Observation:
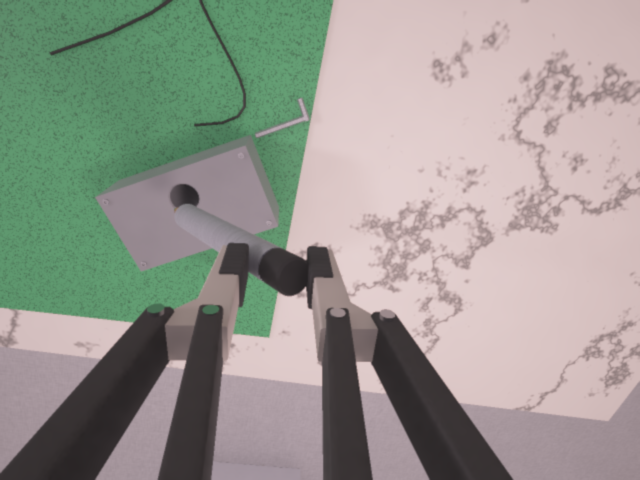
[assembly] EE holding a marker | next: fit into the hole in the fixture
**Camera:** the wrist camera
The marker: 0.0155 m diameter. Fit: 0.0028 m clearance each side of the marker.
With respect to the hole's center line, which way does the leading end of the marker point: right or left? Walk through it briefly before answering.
Leading end at (175, 209)
50 mm back along its center line: (200, 224)
If it were straight, that would be at (151, 241)
The difference has a component of 47.6 px right
At about 1.81 px/mm, that's 47.6 / 1.81 = 26.3 mm
Its rear end leans asin(26.3 / 50) = 32° that way, so its leading end points left
Final answer: Left
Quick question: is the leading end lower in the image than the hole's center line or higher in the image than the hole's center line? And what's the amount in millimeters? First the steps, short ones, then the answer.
Leading end at (175, 209), hole at (184, 198)
Gap along the axis ≈ 26.1 mm
Pushed straight in, it lands at (184, 196)
Its miss has a component of 1.2 px up in the image
Scale that way ≈ 1.31 px/mm
Offset = 1.2 / 1.31 = 0.9 mm
Final answer: Higher, 0.9 mm
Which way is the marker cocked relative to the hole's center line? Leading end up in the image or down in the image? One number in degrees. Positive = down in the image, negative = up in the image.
7
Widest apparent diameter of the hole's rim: 30 px
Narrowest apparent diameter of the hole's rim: 26 px
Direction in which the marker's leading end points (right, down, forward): [-0.59, -0.23, 0.77]
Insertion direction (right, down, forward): [-0.08, -0.43, 0.90]
